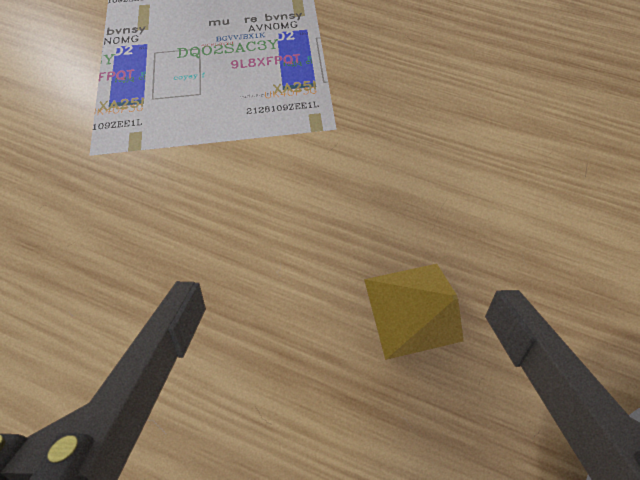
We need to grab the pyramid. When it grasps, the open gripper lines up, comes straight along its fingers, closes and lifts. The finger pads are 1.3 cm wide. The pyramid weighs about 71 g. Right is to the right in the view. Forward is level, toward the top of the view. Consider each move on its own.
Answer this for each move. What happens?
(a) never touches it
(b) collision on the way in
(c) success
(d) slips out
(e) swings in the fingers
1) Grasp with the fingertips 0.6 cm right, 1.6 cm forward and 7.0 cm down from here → b
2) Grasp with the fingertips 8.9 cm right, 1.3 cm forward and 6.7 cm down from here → c
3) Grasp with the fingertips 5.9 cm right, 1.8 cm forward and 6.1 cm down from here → c
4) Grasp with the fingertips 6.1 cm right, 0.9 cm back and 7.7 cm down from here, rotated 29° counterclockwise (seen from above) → d
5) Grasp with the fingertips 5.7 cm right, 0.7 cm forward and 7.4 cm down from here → c
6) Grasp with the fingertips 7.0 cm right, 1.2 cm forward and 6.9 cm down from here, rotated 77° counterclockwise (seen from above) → d
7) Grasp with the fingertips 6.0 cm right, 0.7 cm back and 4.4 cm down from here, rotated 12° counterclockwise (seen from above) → a
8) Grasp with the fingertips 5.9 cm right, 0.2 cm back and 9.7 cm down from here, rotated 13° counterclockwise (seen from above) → c
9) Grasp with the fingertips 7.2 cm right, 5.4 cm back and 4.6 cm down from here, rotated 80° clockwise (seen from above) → b
